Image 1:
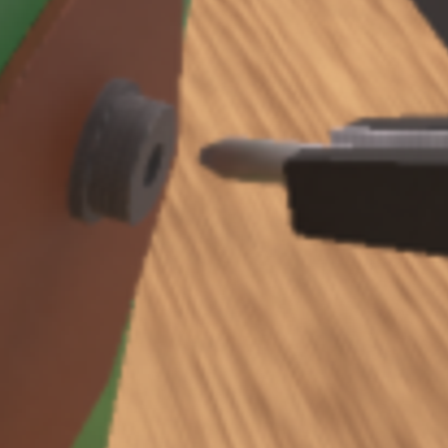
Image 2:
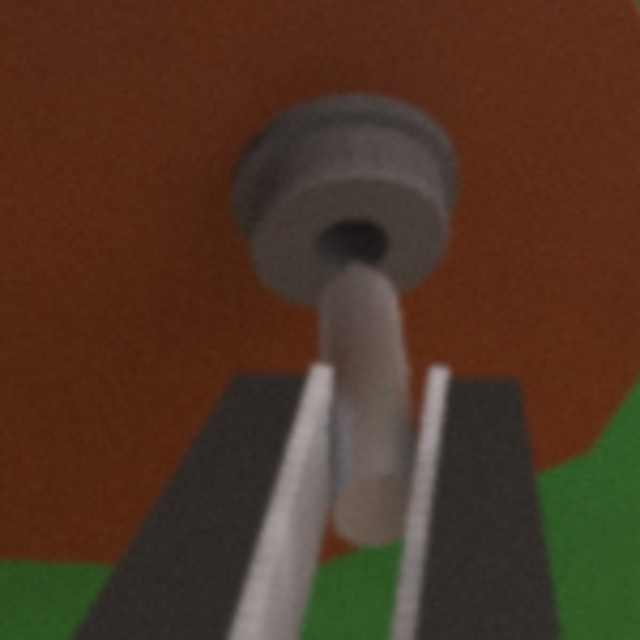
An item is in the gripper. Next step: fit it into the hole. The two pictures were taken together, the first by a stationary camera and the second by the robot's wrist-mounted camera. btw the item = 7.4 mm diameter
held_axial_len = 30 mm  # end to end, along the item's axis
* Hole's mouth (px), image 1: (153, 165)
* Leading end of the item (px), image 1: (201, 156)
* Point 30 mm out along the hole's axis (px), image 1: (326, 218)
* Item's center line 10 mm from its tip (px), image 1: (260, 161)
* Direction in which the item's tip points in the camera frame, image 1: [-0.85, -0.09, 0.52]
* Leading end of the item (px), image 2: (354, 274)
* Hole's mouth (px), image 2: (351, 245)
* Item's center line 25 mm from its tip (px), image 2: (375, 463)
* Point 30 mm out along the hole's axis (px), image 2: (373, 505)
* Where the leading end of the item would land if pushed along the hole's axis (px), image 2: (350, 217)
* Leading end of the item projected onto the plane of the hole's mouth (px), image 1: (157, 143)
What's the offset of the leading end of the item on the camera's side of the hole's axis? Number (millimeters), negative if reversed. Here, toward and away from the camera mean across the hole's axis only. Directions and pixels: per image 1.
1.8
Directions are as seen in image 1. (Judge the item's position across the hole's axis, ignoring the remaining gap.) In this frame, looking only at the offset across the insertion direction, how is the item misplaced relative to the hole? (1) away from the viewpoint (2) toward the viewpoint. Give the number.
2
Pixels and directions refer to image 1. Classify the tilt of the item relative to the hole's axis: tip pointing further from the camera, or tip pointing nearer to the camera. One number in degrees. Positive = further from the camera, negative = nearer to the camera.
4
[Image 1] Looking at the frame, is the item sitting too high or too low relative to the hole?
Too high
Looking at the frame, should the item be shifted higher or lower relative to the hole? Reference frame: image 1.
Lower
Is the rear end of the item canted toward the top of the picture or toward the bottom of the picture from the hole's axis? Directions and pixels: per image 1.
Up
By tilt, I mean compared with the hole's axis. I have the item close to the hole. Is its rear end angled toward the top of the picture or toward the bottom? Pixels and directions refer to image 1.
Top
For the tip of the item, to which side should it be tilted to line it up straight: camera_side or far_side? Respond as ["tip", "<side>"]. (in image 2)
["tip", "camera_side"]
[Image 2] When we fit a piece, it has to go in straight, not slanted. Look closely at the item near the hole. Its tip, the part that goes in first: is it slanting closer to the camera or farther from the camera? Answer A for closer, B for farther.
B
